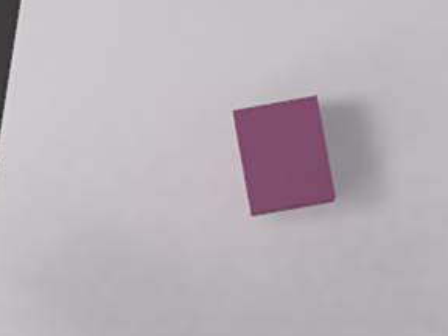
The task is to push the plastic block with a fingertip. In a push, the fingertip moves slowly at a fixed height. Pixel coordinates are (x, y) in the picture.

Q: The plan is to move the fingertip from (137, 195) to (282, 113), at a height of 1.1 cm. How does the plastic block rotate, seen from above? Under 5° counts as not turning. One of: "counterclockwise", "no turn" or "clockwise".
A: clockwise
